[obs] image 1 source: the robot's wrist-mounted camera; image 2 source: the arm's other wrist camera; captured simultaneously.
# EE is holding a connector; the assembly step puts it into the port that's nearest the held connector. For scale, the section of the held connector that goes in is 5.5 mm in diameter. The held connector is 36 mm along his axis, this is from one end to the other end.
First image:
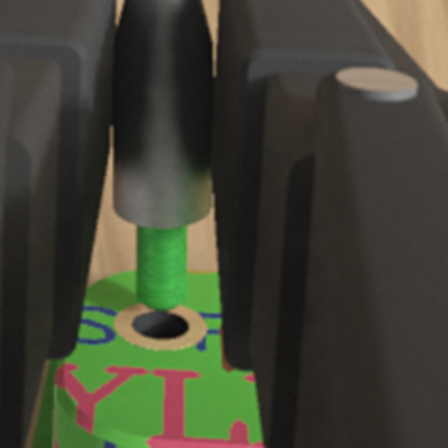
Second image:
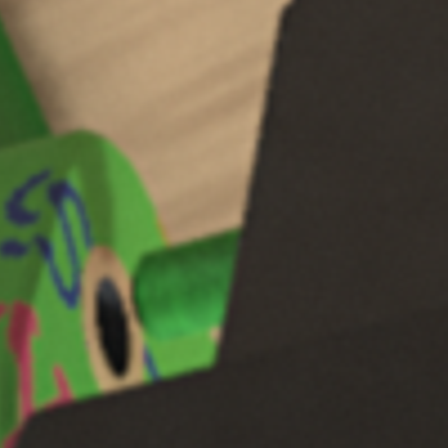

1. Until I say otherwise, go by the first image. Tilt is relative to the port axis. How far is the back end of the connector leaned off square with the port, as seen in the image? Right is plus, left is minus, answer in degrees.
-2°

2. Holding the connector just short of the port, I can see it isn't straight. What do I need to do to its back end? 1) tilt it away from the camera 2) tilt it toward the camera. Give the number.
1

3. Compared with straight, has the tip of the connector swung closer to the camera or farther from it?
farther

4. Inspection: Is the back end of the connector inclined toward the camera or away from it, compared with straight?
The back end is inclined 2° toward the camera.

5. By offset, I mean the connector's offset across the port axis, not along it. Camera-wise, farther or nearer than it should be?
Farther
